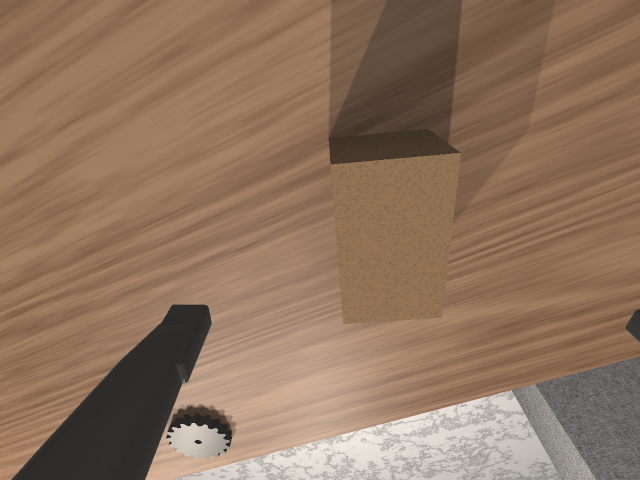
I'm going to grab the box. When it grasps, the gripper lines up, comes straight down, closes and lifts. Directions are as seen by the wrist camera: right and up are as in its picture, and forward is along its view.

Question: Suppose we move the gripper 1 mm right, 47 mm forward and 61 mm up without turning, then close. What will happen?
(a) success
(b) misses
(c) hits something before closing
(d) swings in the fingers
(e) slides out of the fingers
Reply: e

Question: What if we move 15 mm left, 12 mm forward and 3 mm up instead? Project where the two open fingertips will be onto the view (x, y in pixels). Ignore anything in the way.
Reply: (173, 294) and (539, 298)

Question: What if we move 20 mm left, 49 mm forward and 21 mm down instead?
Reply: (202, 338) and (469, 341)

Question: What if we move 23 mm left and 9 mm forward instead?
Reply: (139, 307) and (518, 311)
